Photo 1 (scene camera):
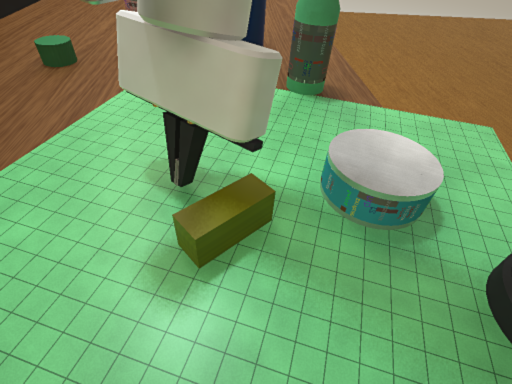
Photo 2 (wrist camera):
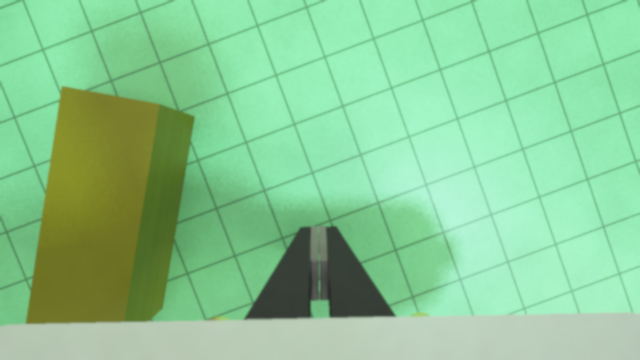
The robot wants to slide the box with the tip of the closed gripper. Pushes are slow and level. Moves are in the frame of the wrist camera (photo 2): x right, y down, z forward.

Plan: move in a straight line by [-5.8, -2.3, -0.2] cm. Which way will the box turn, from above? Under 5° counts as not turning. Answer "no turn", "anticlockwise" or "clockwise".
anticlockwise

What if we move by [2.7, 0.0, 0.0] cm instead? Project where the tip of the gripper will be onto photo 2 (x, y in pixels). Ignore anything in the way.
[404, 243]
